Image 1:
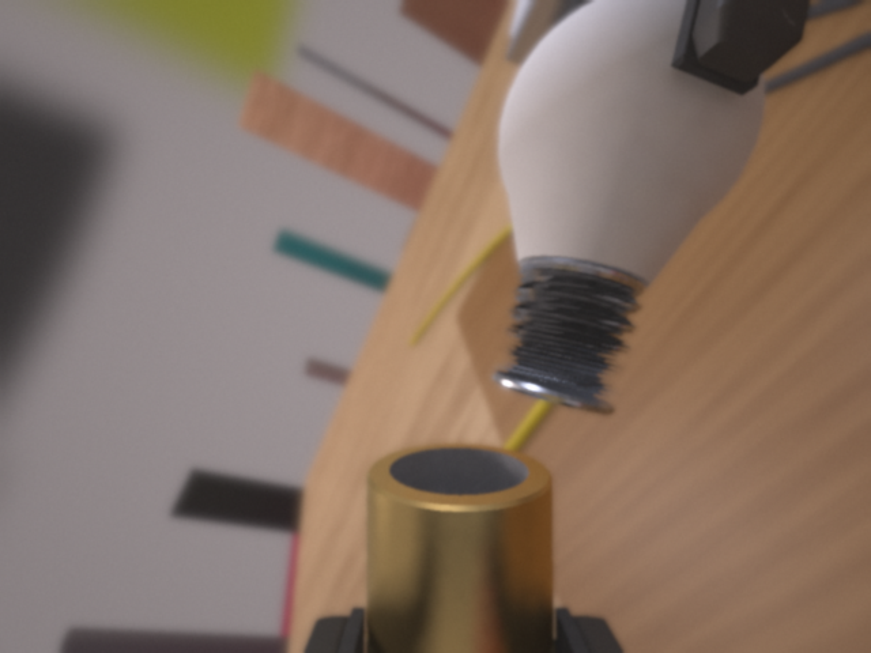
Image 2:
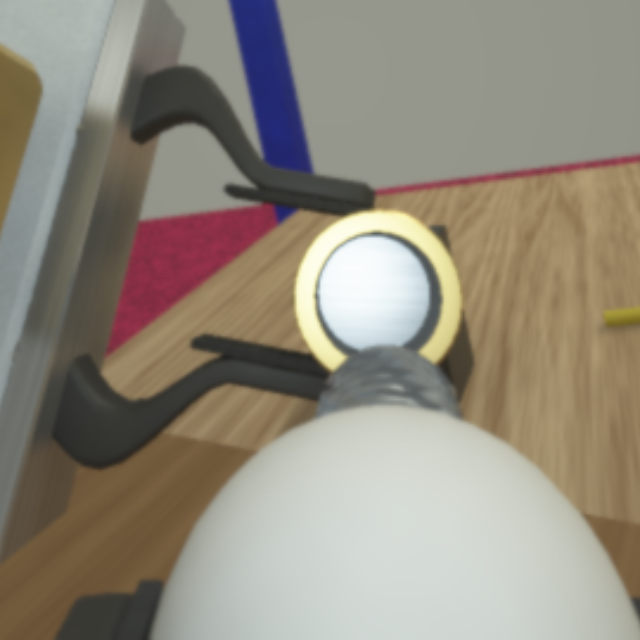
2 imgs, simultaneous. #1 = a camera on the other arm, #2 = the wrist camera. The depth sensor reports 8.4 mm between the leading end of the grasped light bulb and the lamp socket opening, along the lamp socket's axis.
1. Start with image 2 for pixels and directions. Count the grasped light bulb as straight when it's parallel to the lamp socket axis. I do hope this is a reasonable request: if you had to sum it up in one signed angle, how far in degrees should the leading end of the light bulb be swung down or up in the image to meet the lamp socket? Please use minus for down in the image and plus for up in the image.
-15°

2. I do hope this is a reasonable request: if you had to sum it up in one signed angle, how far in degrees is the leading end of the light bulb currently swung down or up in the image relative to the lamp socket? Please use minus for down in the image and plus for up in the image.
+15°

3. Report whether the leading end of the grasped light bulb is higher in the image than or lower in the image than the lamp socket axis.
Lower

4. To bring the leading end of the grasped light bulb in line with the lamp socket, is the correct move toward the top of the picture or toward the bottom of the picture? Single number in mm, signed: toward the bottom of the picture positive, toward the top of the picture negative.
-13

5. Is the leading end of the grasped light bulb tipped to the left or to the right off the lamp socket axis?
Right

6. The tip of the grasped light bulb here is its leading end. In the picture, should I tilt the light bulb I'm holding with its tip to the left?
Yes

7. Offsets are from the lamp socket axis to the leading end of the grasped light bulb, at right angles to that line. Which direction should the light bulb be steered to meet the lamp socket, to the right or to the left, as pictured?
It should be steered to the left.

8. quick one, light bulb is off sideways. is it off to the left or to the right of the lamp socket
to the right
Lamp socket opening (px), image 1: [458, 467]
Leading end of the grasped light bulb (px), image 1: [549, 396]
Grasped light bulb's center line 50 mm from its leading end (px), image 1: [638, 44]
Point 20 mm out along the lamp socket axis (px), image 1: [457, 310]
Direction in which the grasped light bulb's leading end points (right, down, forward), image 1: [-0.25, 0.97, -0.02]
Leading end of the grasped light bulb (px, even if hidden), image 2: [388, 413]
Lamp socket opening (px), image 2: [377, 296]
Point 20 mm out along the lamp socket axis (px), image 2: [384, 302]
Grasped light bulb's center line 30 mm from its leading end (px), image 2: [392, 605]
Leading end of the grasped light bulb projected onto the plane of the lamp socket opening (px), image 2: [384, 400]
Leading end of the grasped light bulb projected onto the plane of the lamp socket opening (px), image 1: [549, 459]
